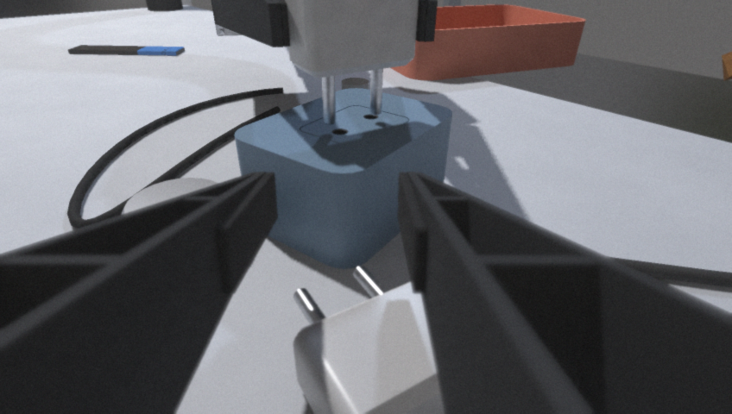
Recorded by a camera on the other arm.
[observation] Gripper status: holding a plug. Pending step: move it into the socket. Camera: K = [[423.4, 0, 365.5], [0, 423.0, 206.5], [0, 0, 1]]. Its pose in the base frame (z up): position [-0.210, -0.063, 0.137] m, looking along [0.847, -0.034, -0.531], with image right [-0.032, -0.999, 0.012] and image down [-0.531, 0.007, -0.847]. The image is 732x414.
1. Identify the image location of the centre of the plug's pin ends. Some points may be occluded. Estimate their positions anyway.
(353, 118)
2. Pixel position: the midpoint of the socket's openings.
(356, 123)
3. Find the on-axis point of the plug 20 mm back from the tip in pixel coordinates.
(353, 60)
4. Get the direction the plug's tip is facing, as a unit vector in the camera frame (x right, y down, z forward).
[-0.01, 0.85, 0.53]
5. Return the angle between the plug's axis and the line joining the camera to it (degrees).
70
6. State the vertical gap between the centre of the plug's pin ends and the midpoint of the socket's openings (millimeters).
3.3
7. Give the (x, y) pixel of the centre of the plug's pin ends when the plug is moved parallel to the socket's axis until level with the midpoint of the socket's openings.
(353, 126)
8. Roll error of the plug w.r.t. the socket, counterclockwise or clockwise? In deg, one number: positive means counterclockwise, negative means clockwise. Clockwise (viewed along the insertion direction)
-23
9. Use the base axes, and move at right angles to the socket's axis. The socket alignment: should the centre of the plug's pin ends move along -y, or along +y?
-y
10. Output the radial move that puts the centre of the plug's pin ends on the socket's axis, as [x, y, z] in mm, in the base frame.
[2.9, -1.0, 0.0]
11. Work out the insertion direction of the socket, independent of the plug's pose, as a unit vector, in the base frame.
[0.00, 0.00, -1.00]
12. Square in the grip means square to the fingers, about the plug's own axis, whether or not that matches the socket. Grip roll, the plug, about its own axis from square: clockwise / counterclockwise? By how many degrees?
18° counterclockwise
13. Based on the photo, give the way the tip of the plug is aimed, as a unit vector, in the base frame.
[0.00, 0.00, -1.00]
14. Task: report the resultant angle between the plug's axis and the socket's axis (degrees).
0
